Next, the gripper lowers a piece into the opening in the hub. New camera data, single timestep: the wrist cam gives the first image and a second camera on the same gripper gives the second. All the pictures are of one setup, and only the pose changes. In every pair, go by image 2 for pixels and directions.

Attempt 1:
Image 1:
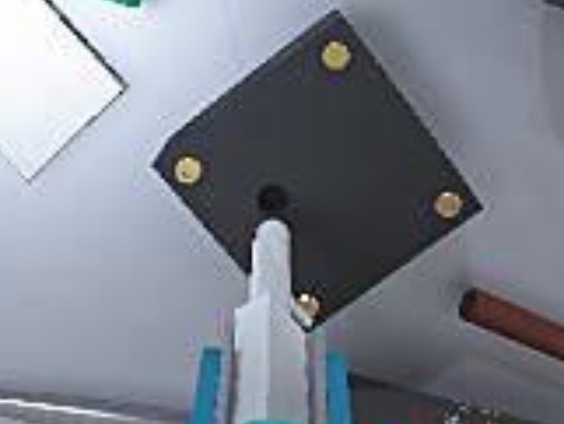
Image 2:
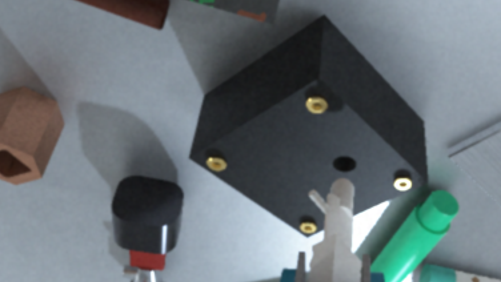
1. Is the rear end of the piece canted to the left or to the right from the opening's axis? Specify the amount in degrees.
left, 1.3 degrees
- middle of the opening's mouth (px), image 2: (344, 164)
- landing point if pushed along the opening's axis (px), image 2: (343, 157)

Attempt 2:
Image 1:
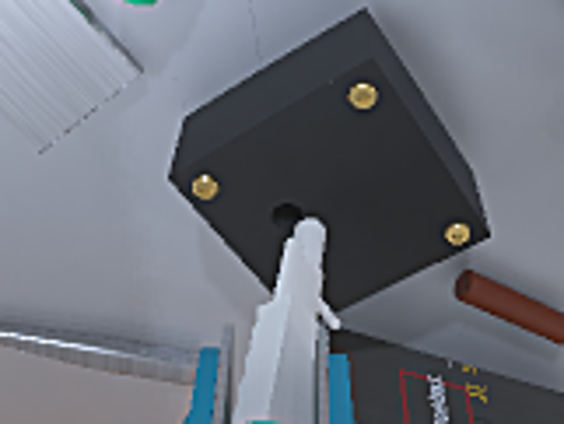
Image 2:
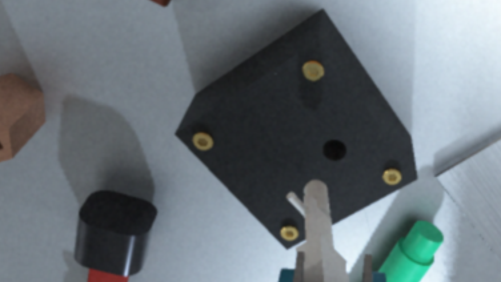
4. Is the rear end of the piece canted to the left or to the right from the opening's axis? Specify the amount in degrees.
right, 6.2 degrees
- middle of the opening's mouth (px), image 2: (334, 150)
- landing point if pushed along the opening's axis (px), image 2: (317, 165)
